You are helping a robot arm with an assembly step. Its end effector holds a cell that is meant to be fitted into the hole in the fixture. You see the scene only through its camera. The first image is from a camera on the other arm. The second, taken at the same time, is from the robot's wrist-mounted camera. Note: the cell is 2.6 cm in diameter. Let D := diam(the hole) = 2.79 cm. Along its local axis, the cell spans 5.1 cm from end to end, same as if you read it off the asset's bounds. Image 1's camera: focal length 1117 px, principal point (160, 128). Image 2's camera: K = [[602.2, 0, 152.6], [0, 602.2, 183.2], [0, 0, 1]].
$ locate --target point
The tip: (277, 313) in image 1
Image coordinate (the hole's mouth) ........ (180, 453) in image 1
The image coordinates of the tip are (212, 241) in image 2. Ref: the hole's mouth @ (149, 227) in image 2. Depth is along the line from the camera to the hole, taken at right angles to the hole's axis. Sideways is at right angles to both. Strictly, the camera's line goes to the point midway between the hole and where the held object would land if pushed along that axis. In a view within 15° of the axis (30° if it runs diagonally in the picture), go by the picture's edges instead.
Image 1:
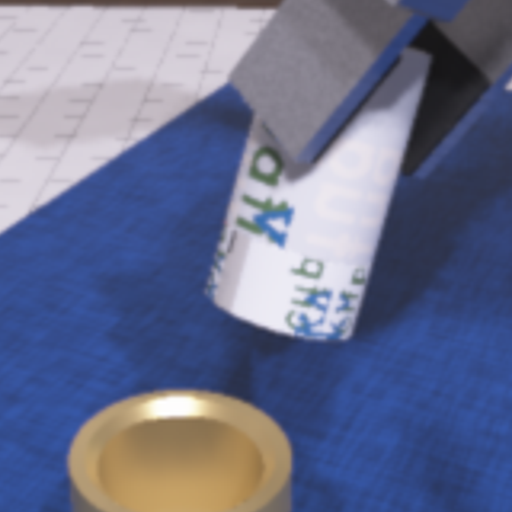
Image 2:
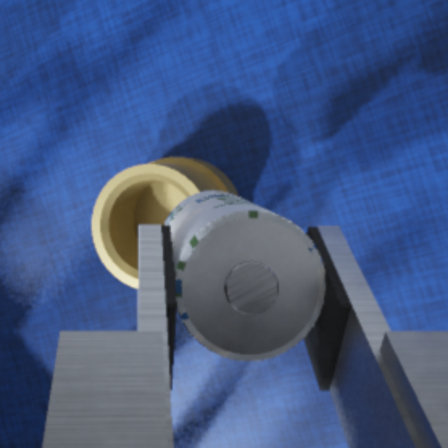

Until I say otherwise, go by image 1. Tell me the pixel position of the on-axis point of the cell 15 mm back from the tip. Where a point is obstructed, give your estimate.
(301, 231)
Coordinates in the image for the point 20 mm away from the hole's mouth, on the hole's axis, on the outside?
(178, 349)
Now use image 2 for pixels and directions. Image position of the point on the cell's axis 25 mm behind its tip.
(228, 259)
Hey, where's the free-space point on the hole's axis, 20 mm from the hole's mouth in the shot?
(123, 236)
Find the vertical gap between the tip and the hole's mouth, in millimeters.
17
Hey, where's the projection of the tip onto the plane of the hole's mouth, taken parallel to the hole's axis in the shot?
(228, 233)
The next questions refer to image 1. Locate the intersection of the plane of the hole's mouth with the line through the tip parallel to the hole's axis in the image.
(276, 398)
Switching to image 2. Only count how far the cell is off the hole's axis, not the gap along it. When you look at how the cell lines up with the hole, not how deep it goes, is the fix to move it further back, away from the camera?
Yes
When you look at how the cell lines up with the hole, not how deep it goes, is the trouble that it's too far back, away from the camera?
No
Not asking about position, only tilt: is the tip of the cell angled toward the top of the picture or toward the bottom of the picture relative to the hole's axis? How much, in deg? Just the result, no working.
9.0° up
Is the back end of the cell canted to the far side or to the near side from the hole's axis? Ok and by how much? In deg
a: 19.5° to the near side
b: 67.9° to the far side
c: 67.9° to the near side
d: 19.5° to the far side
a
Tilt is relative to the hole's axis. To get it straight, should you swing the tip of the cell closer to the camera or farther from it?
closer
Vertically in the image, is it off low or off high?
Low
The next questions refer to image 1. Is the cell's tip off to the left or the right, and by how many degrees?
The left, 15.2°
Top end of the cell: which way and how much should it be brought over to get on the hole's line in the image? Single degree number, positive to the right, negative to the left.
-15.2°
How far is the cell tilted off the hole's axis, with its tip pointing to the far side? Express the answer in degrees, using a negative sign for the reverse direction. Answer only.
-15.3
